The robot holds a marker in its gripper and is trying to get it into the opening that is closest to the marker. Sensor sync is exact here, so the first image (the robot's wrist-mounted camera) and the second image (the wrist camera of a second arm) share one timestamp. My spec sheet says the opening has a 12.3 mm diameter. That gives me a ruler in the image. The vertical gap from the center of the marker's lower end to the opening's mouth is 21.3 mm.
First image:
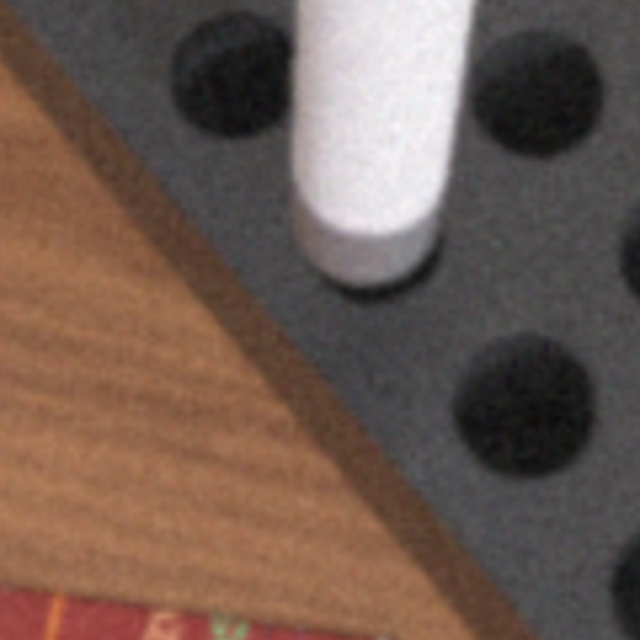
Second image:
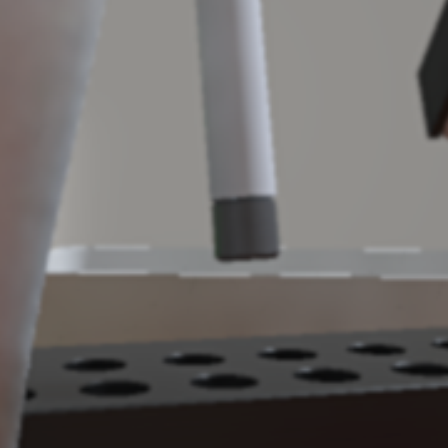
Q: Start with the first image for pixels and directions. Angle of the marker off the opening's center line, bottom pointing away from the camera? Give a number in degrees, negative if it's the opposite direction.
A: -6

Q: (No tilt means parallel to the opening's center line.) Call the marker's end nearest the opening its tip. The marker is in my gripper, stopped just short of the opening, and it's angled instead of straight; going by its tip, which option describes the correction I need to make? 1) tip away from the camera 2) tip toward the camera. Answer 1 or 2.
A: 1

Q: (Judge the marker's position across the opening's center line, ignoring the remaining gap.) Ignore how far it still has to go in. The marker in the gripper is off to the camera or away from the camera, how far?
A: To the camera, 4.8 mm.

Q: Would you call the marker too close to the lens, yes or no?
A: Yes

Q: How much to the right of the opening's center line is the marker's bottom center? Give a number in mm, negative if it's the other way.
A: -0.8

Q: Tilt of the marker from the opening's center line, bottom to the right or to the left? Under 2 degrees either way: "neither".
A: left

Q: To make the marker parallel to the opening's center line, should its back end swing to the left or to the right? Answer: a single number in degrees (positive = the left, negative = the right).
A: 4
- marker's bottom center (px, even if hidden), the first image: [364, 216]
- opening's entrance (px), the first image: [374, 232]
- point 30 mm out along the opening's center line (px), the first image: [366, 121]
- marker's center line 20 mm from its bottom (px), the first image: [374, 108]
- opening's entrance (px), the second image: [223, 381]
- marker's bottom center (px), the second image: [247, 260]
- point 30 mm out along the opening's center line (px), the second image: [223, 210]
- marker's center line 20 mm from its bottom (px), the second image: [238, 147]
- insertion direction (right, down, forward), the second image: [0.00, 1.00, -0.06]
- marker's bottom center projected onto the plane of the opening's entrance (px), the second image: [248, 384]
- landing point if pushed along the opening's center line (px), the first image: [369, 288]
